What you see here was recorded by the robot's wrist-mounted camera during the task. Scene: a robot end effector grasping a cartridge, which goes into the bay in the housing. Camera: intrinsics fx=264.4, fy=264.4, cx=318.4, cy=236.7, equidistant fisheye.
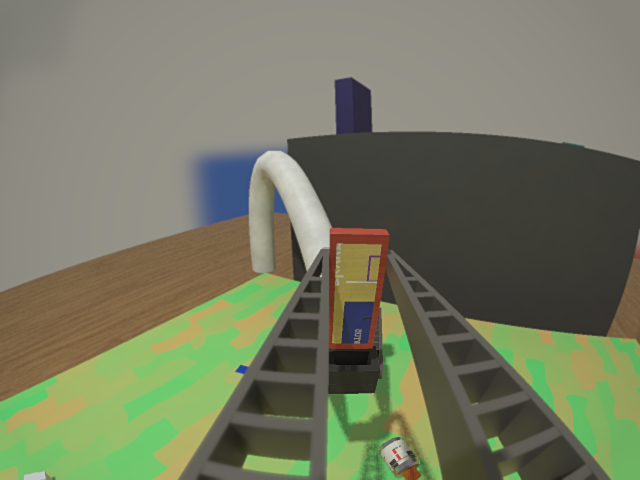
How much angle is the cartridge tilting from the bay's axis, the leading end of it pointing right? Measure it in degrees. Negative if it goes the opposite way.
0

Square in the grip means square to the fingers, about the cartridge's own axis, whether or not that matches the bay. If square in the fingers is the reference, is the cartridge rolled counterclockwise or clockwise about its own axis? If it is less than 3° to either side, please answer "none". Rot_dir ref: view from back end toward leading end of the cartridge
none

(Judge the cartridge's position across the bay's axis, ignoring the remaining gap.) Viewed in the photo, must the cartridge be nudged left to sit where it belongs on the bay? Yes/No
Yes

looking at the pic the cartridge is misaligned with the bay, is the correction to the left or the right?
to the left

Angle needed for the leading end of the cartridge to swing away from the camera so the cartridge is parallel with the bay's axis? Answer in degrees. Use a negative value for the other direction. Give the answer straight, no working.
0
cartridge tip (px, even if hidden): [349, 345]
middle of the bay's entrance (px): [344, 358]
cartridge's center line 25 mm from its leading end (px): [352, 311]
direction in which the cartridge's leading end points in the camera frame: [-0.01, 0.93, 0.37]
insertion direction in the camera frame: [0.00, 0.93, 0.37]
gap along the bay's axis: 12 mm
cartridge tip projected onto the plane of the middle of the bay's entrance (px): [347, 359]
